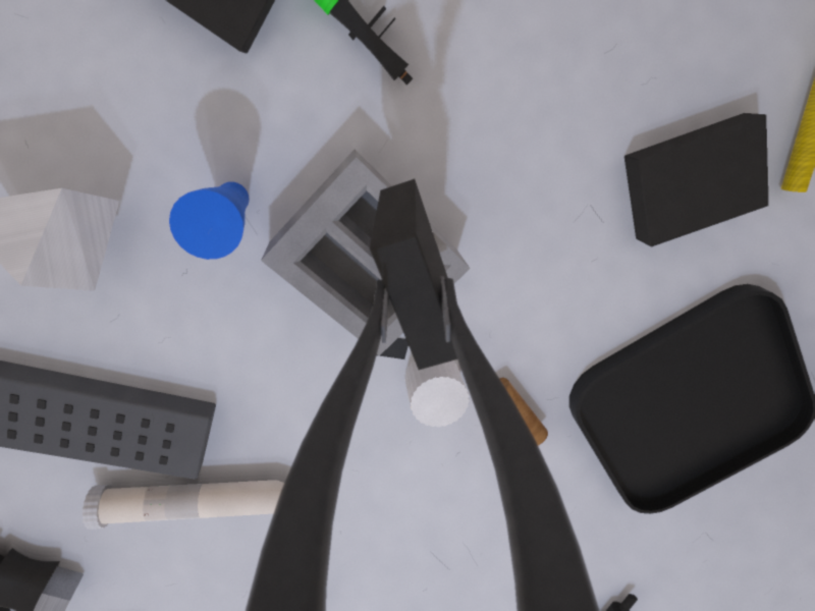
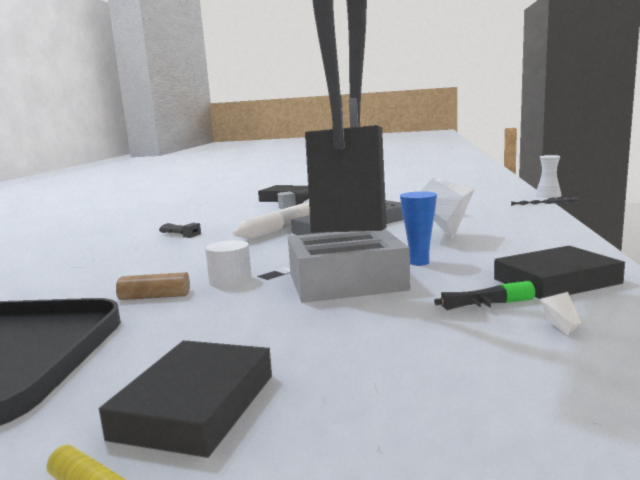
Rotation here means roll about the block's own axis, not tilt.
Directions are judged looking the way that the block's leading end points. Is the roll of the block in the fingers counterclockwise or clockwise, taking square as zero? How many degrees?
17.5° counterclockwise

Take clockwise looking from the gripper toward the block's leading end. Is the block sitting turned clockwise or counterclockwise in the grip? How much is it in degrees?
17.5° counterclockwise

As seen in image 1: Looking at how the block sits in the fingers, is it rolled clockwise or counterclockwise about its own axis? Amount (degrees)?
17.5° counterclockwise
